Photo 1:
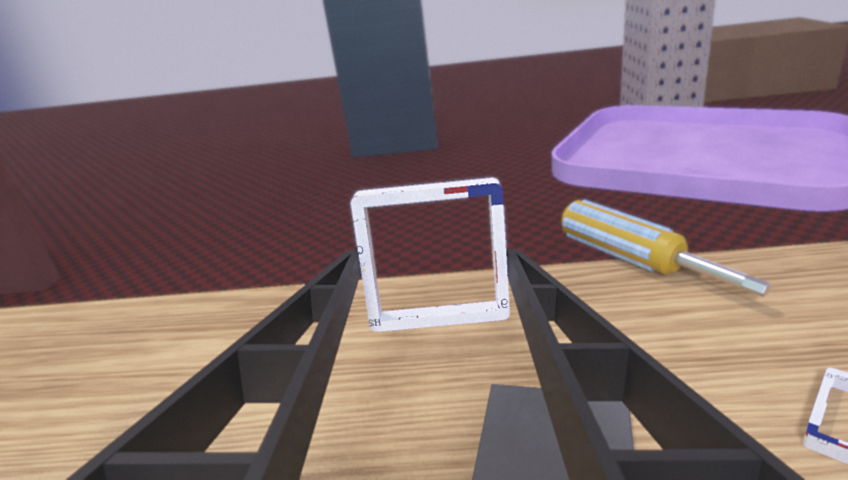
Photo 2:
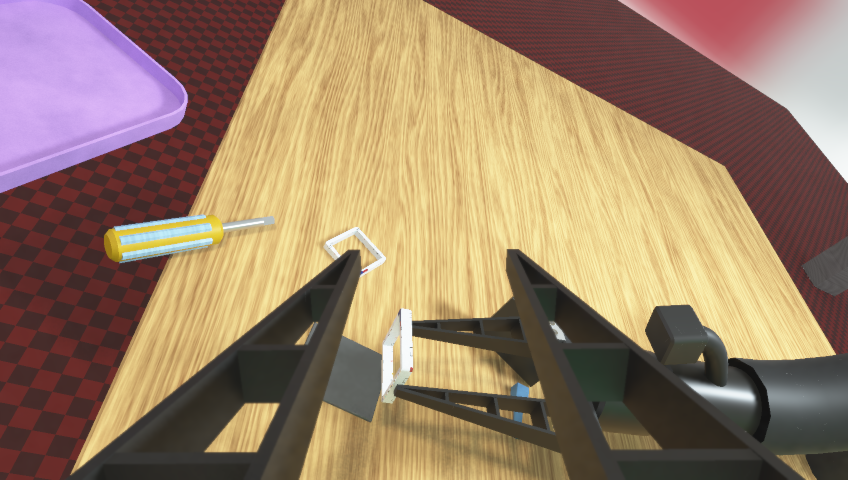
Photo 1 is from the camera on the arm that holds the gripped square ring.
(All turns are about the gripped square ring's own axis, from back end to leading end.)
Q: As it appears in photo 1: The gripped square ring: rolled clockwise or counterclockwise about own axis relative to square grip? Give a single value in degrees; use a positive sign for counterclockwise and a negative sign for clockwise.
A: +5

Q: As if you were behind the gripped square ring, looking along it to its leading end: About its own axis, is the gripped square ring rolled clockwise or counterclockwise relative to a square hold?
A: counterclockwise

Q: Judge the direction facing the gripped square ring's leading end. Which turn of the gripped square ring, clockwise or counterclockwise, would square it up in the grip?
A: counterclockwise

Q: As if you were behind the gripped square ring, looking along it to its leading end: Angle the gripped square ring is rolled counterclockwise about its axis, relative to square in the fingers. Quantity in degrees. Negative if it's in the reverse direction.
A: +5
